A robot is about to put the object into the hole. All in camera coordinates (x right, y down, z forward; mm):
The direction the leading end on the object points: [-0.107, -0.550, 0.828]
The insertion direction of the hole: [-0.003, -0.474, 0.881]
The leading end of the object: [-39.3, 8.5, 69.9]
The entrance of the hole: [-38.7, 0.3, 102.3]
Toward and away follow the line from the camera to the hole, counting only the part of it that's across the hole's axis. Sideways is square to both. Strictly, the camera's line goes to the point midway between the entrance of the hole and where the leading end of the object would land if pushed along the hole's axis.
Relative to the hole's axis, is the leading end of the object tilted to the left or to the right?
Left
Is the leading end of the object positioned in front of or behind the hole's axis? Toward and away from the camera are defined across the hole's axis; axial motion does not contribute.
In front
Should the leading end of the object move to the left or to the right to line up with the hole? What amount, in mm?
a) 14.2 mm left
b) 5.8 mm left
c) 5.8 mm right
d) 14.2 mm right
c
